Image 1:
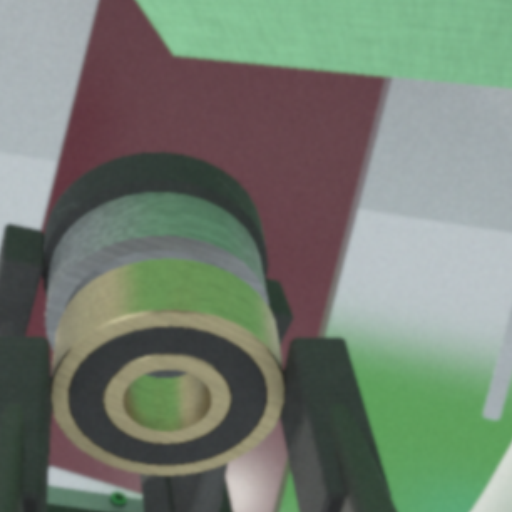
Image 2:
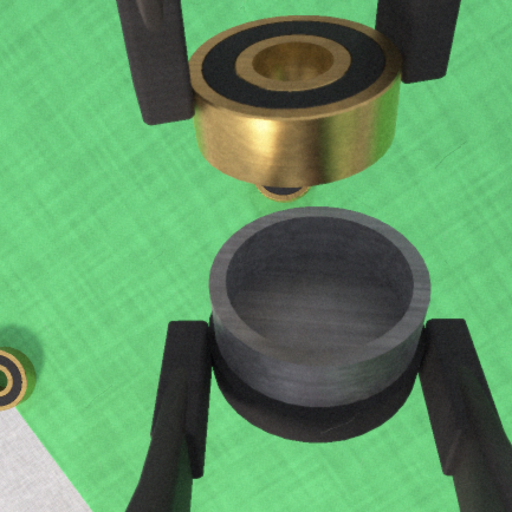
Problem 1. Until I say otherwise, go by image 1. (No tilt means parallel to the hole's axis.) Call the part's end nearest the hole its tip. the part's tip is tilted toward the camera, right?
no
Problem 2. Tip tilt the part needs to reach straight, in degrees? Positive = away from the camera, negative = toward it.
-2°
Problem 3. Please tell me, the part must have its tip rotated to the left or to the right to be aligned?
To the left.
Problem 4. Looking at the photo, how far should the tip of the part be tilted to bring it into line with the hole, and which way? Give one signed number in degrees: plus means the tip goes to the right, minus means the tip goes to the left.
-2°
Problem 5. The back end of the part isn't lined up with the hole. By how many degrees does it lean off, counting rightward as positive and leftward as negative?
-2°
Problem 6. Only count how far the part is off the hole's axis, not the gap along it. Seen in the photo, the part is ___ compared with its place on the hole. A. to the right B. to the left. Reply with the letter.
A
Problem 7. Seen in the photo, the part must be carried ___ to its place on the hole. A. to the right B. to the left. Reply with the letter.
B
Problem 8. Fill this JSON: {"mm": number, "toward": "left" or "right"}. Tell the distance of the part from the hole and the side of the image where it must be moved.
{"mm": 1.2, "toward": "left"}
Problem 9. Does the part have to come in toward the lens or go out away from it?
out
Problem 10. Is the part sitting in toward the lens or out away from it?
in
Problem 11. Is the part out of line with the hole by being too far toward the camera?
Yes
